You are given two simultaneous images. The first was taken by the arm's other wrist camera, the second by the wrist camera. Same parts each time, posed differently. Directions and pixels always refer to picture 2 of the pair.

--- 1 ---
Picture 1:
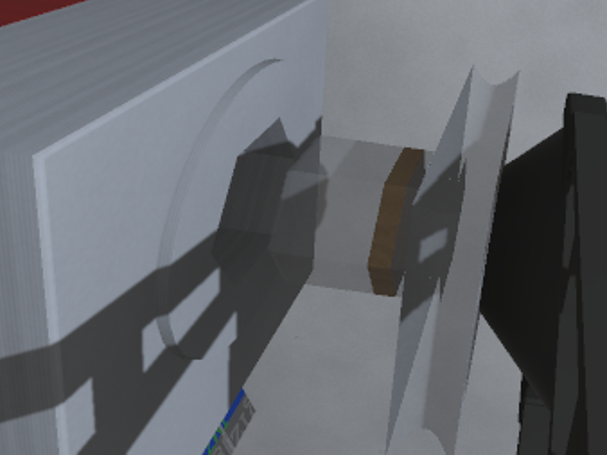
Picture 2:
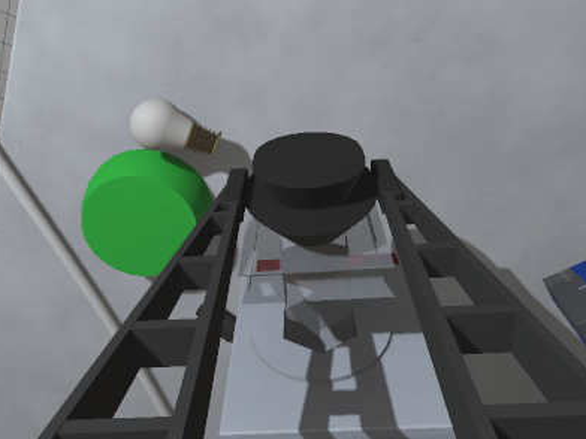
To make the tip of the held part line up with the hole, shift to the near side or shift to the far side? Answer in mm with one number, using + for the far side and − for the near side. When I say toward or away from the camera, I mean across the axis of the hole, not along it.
0.0
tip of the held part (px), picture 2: [318, 305]

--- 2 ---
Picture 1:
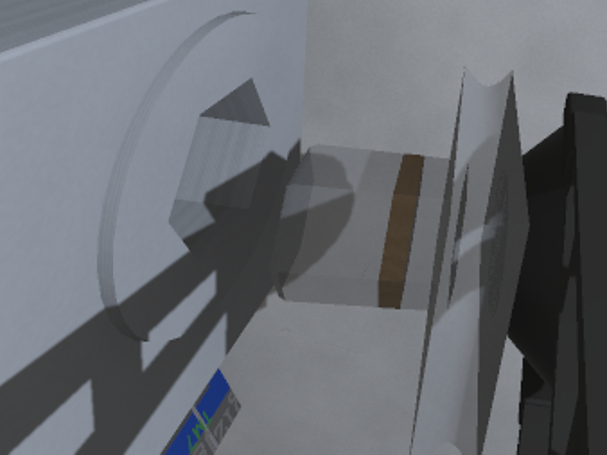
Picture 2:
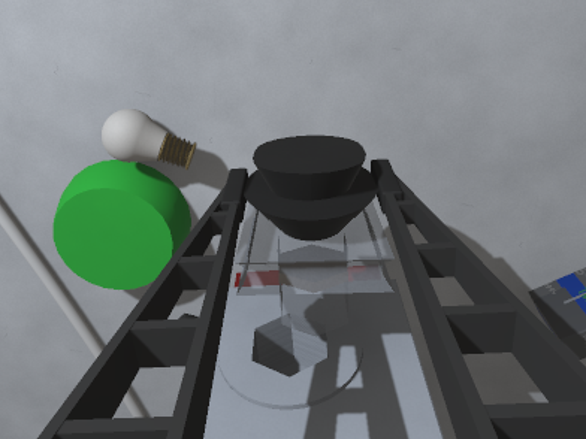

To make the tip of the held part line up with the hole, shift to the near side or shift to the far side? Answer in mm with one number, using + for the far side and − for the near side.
-1.2
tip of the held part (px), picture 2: [314, 313]

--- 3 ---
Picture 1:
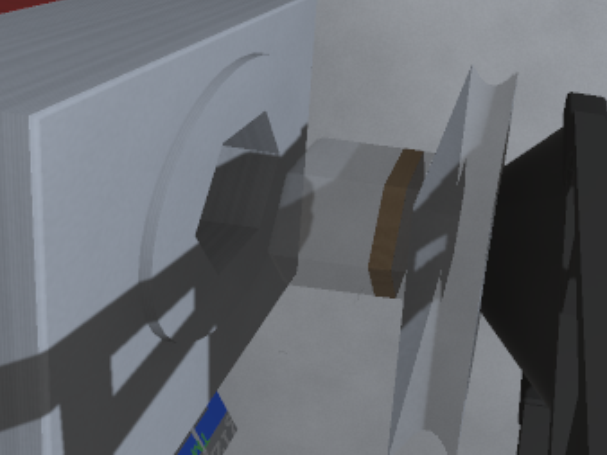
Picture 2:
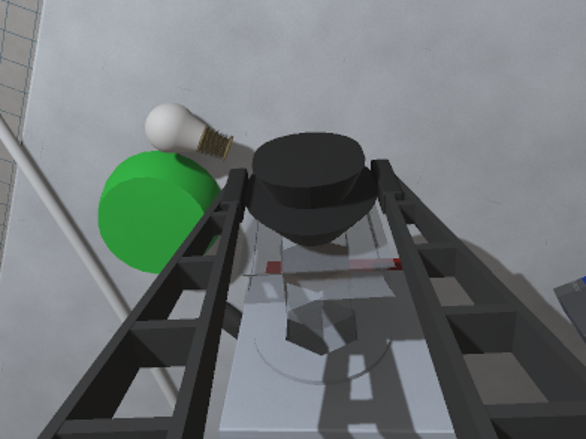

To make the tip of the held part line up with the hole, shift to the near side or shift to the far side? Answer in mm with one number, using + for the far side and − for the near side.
+3.7
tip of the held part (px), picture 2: [318, 305]

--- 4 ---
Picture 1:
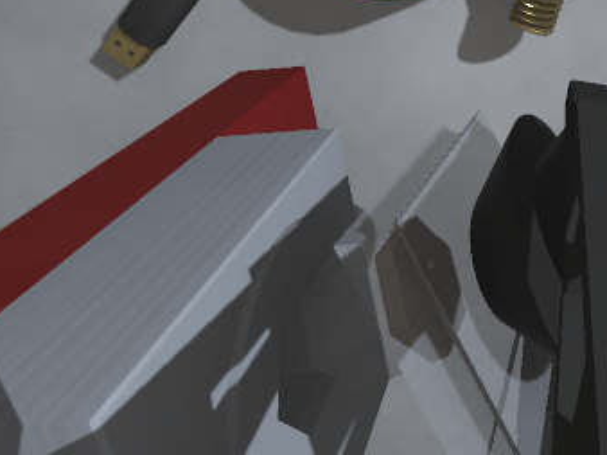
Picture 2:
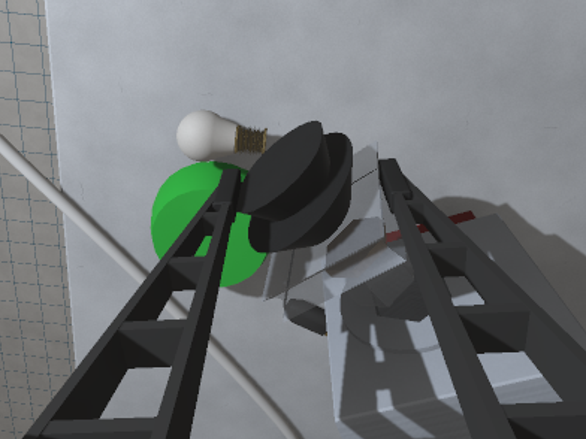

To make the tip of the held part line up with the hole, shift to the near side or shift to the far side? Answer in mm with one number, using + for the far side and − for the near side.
-0.5
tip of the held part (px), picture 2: [386, 280]

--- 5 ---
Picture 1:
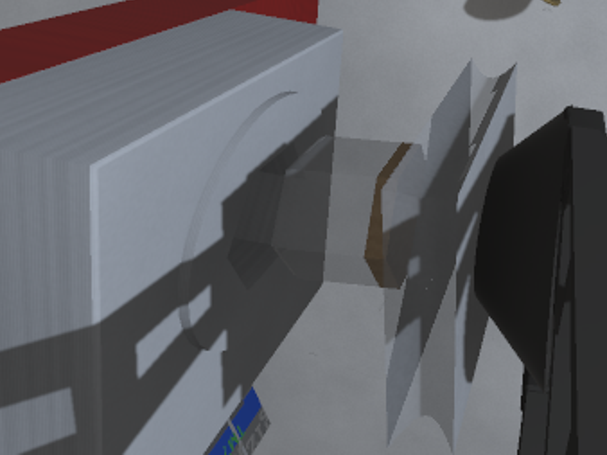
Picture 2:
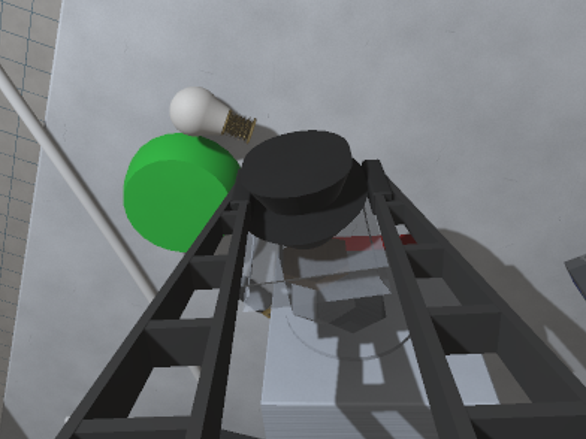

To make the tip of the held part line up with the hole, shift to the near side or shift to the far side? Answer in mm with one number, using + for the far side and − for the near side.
+9.5
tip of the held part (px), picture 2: [323, 299]
